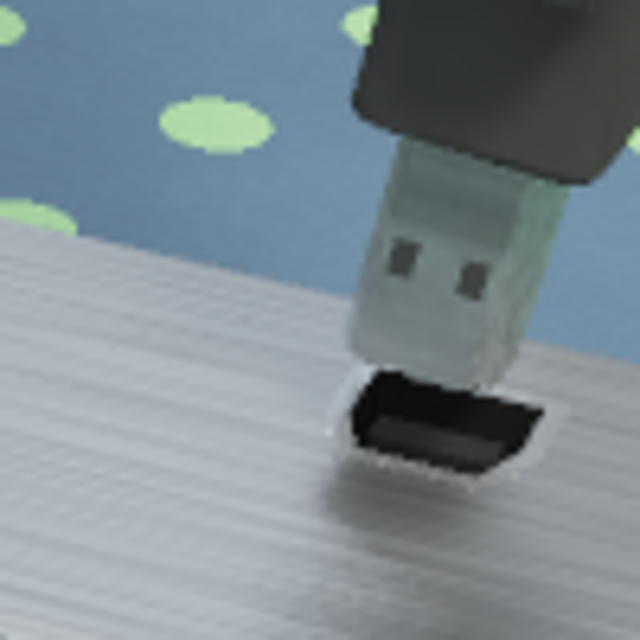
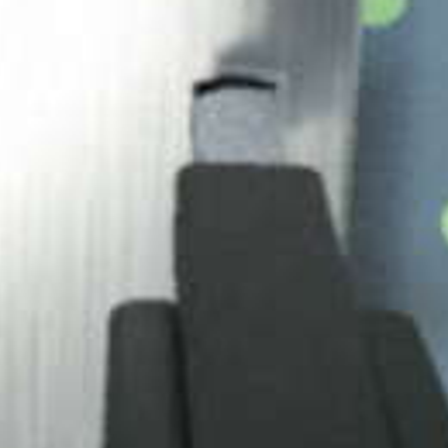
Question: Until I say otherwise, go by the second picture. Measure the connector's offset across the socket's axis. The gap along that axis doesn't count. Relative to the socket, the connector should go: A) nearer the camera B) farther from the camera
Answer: B
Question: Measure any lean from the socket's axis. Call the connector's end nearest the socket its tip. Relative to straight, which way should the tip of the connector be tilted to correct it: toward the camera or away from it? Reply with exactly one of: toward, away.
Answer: away
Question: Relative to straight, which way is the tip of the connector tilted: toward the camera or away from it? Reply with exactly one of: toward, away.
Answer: toward
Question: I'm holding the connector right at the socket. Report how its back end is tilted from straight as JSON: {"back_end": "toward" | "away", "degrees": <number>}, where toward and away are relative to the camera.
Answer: {"back_end": "away", "degrees": 5}
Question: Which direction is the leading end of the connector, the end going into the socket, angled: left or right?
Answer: left
